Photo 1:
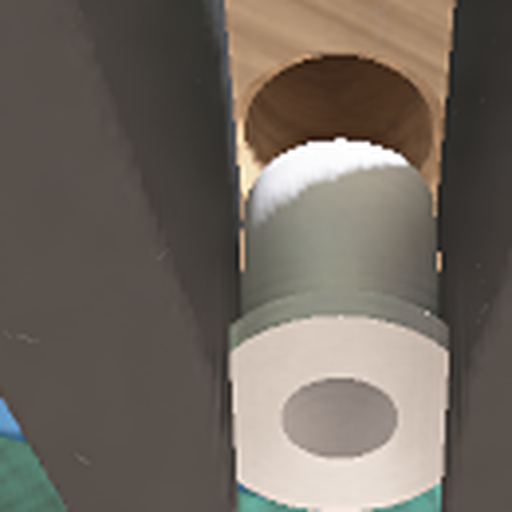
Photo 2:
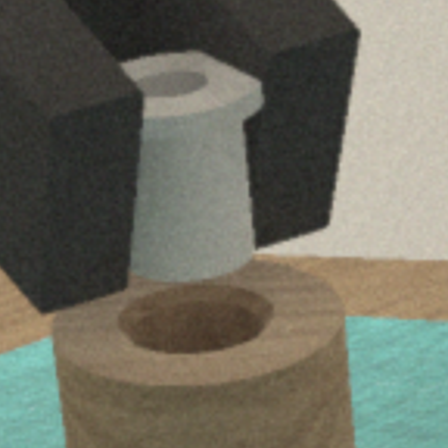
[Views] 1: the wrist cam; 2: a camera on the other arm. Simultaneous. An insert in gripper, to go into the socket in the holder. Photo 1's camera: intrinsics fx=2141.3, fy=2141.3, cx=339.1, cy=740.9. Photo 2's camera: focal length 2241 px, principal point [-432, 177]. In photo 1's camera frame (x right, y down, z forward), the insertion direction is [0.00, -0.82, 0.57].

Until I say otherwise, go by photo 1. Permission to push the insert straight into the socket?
Yes. It's lined up and straight, so guide it straight in.
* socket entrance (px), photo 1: [339, 146]
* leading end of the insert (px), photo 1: [339, 217]
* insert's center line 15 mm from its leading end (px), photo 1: [339, 401]
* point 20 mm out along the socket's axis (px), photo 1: [338, 383]
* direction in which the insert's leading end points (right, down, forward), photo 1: [0.00, -0.82, 0.57]
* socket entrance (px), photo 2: [194, 318]
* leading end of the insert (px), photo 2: [188, 253]
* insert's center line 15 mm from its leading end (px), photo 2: [171, 98]
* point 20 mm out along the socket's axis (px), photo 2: [172, 113]
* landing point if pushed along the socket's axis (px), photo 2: [195, 317]
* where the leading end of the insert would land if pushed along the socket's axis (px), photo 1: [339, 146]
